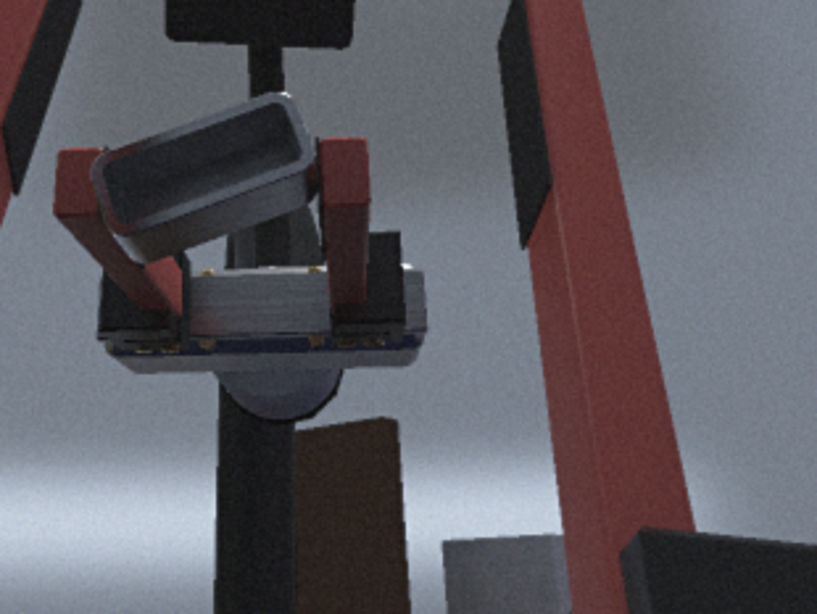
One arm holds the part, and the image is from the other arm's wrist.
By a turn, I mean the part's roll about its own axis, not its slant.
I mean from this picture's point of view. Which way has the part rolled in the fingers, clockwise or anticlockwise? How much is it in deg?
anticlockwise, 19 deg
